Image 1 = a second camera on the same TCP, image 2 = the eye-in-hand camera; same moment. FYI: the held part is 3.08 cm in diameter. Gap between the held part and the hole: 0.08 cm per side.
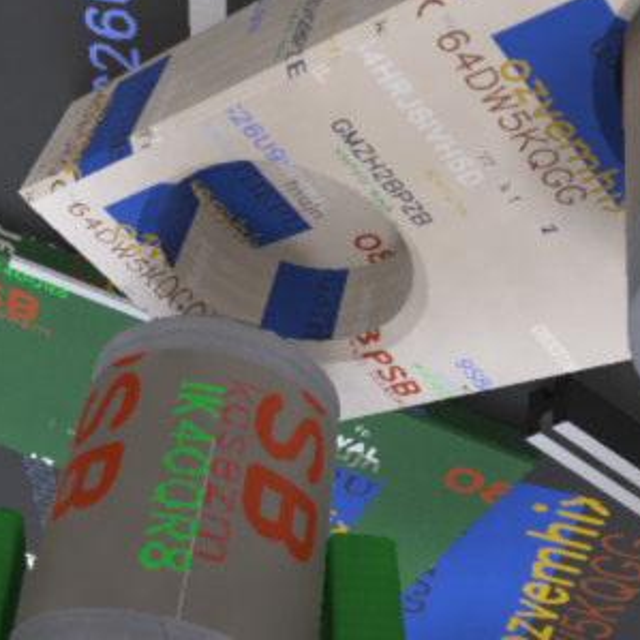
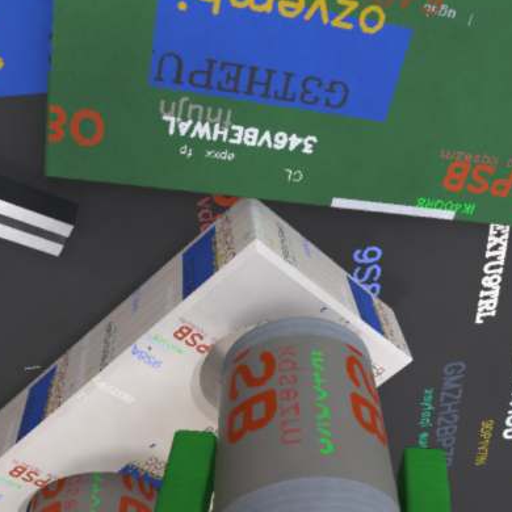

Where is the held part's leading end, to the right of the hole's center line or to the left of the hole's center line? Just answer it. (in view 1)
Left

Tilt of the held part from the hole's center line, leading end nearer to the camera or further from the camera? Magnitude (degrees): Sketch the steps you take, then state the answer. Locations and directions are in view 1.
If it were straight, the held part would be seen about 58° from end-on
It's seen about 56° from end-on
Its rear end leans 58 - 56 = 2° nearer to the camera, so its leading end points further from the camera
Answer: 2° further

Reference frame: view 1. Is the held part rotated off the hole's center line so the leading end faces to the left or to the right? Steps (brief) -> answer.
Leading end at (219, 382)
20 mm back along its center line: (187, 532)
If it were straight, that would be at (170, 530)
The difference has a component of 17.6 px to the right
At about 8.99 px/mm, that's 17.6 / 8.99 = 2.0 mm
Its rear end leans asin(2.0 / 20) = 6° that way, so its leading end points to the left
Answer: Left

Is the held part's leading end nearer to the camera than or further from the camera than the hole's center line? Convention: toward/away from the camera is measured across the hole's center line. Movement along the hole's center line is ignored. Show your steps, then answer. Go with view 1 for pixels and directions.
View 1: leading end at (219, 382), hole at (277, 269)
View 2: leading end at (296, 363), hole at (271, 379)
Let g be the gap along the axis, d the offset away from view 1's camera, and s the offset to the right in view 1
s ≈ -2.6 mm
In view 1 it looks 15.7 mm out along the axis: 0.78 g + 0.63 d + 0.01 s = 15.7
In view 2 it looks -2.2 mm out along the axis: 0.74 g - 0.65 d - 0.15 s = -2.2
Solving: g = 8.8 mm, d = 14.0 mm
Answer: Further
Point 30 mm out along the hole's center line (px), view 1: (208, 490)
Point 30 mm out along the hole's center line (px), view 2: (289, 499)
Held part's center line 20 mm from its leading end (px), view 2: (302, 447)
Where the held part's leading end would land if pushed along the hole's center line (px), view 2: (290, 333)
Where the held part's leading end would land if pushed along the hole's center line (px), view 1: (237, 327)

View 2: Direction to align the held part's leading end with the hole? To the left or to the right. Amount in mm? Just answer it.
6.1 mm left

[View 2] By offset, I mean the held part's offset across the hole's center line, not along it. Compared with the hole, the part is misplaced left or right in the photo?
Right
